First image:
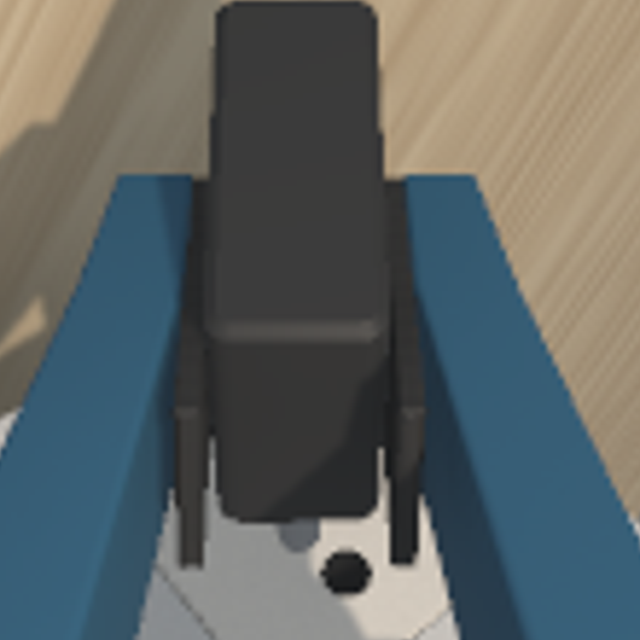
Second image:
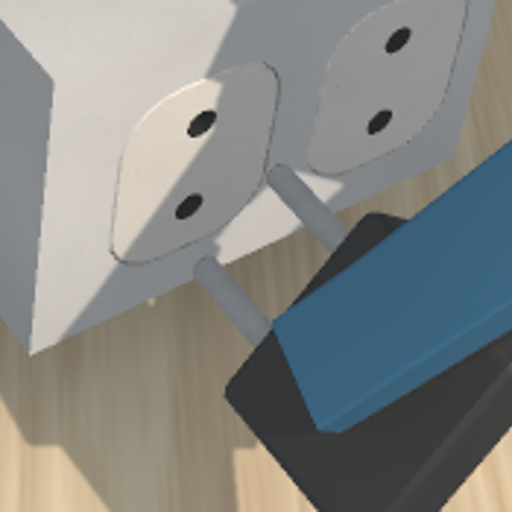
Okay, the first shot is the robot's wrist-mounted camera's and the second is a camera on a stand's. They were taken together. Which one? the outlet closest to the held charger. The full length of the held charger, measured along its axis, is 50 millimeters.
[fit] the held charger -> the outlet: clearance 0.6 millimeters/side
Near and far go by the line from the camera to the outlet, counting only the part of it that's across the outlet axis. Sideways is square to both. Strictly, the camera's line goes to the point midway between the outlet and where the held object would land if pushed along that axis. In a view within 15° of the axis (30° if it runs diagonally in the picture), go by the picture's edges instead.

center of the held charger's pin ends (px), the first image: (299, 451)
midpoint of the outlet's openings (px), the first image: (291, 509)
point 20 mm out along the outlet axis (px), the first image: (296, 417)
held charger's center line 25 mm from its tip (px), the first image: (297, 317)
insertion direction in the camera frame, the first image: [-0.05, 0.67, 0.74]
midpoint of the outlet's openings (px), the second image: (195, 165)
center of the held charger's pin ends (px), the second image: (238, 218)
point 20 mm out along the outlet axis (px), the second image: (271, 250)
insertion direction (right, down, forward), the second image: [-0.52, -0.53, 0.67]
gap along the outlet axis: 12 mm
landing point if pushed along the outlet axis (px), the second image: (192, 167)
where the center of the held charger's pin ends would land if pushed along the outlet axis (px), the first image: (296, 506)
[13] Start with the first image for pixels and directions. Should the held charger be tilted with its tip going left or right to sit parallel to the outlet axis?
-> left
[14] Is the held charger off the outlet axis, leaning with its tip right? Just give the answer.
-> yes
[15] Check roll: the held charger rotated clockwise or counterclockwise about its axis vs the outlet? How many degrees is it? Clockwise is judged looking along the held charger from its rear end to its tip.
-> 38° clockwise
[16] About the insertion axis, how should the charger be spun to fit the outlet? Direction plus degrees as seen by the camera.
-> CCW 38°
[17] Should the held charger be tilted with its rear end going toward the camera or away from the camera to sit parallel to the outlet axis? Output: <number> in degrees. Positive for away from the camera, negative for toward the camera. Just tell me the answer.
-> -1
